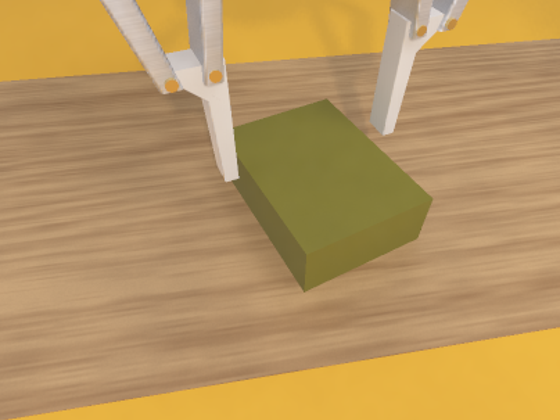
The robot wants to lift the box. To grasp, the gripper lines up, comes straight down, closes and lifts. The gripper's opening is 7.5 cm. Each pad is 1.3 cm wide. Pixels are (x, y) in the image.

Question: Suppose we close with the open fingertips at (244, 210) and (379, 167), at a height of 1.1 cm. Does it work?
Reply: Yes
